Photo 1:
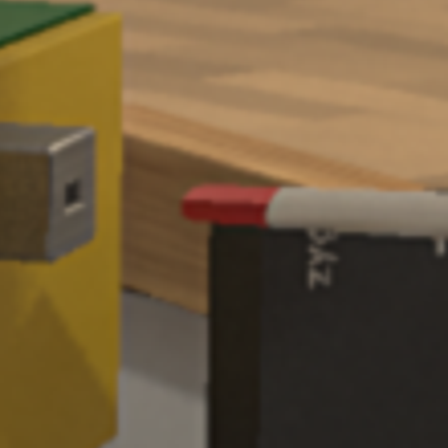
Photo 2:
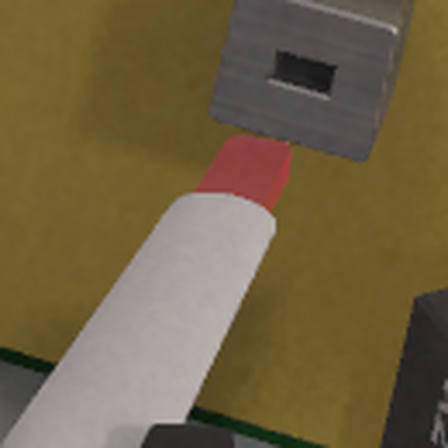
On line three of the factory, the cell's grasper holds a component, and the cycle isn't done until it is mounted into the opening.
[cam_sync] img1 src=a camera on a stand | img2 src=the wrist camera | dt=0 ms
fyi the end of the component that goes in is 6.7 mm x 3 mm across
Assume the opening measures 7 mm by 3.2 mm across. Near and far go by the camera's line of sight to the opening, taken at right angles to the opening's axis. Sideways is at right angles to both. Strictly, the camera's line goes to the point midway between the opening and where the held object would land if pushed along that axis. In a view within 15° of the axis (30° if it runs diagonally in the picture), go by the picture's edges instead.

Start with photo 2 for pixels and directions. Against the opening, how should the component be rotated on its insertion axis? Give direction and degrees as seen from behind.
Clockwise 8°
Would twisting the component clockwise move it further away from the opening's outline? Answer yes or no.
No
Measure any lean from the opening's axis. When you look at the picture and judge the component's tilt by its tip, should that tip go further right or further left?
The tip should go further left.
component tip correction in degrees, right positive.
-2
